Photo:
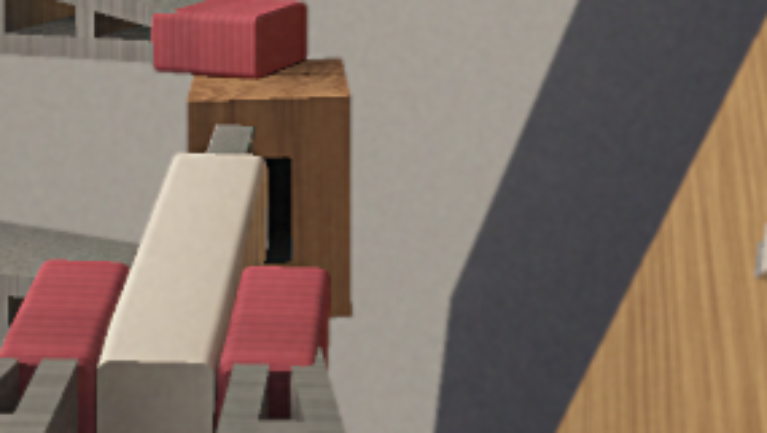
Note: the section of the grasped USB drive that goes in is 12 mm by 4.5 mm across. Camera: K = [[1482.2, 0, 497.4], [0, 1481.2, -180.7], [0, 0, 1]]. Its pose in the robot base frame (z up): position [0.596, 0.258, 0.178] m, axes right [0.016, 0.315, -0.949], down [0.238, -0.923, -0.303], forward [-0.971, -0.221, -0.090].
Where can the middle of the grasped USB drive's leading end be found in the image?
[234, 173]
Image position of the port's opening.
[270, 210]
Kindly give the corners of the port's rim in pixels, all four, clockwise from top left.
[247, 158], [292, 156], [292, 262], [248, 264]
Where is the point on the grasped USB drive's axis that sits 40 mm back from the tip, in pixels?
[173, 385]
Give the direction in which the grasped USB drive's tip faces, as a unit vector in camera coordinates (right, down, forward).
[-0.04, -0.23, 0.97]
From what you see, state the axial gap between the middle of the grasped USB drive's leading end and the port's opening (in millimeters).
7.2 mm
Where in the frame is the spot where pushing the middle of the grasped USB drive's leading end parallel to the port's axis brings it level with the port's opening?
[236, 156]
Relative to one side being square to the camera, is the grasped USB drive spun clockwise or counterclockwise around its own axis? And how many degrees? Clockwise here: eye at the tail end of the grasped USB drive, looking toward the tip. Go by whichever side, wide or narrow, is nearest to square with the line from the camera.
counterclockwise, 14 degrees
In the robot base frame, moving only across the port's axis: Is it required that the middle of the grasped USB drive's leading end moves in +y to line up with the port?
no
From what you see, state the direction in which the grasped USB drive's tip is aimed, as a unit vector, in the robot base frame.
[-1.00, -0.02, 0.02]
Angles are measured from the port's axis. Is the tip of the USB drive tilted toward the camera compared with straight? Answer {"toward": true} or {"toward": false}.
{"toward": true}
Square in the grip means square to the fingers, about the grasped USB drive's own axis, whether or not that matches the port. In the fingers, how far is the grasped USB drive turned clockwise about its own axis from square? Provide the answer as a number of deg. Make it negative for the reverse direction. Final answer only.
0
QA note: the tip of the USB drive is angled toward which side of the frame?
Right
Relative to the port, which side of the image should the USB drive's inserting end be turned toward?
Left
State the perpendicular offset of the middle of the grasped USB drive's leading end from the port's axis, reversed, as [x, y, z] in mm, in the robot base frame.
[0.8, -5.0, -5.7]
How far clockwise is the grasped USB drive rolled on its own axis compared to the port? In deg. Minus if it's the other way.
2
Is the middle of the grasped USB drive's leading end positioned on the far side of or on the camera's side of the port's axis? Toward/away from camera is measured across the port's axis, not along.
camera's side
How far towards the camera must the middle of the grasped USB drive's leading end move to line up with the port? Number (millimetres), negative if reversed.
-6.3
